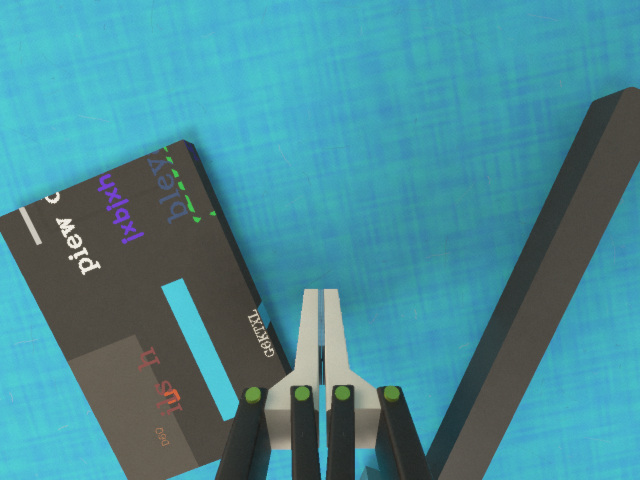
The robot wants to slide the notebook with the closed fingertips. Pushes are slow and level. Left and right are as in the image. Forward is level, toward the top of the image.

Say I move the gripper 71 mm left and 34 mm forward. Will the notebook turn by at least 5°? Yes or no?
Yes
